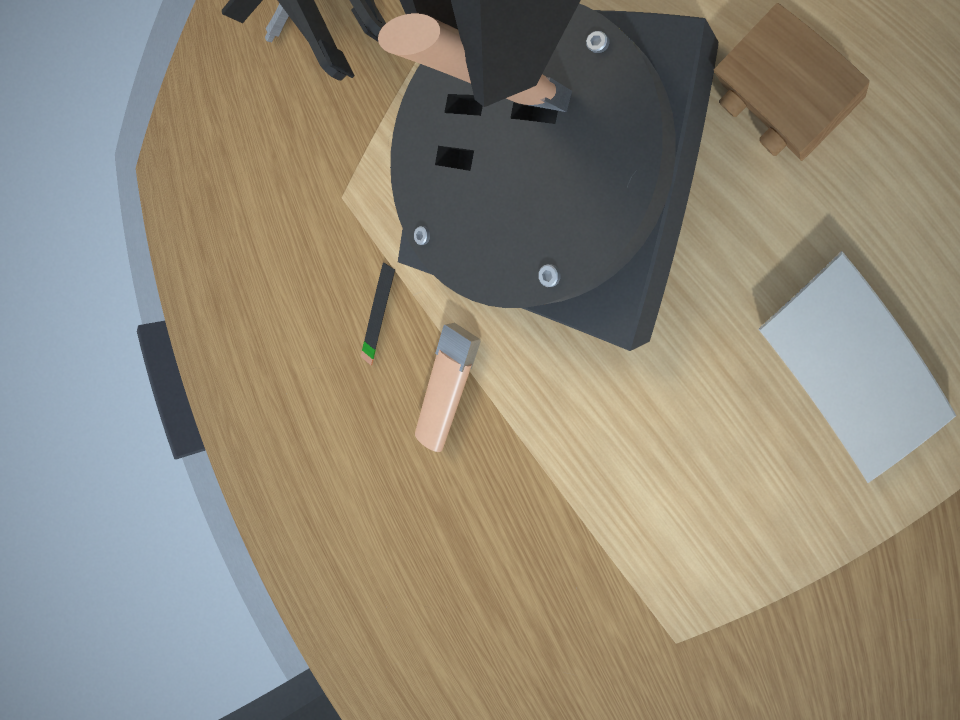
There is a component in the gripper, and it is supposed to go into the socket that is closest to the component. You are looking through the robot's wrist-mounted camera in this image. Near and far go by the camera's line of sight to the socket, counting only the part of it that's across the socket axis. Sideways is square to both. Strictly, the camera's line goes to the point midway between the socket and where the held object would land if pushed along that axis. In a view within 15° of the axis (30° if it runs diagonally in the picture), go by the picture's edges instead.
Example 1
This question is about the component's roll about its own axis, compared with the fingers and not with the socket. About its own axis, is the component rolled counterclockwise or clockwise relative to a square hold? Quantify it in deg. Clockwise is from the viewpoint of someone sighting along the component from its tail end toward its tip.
25° counterclockwise

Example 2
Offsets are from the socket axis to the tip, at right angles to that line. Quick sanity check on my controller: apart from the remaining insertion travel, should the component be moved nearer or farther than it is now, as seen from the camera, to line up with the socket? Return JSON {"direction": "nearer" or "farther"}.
{"direction": "farther"}

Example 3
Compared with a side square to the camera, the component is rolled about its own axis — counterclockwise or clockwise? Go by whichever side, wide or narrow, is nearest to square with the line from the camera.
Counterclockwise

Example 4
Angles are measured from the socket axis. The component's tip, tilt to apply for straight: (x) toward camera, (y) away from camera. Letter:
x

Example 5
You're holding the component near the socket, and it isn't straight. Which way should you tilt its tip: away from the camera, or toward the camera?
toward
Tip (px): (546,97)
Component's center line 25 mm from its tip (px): (502,75)
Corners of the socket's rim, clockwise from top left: (514,97), (559,101), (555,124), (510,118)
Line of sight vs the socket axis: 35°
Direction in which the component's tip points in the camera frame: [0.57, -0.21, 0.80]
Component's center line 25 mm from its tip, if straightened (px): (497,75)
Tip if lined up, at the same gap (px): (531,109)
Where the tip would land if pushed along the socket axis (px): (548,99)
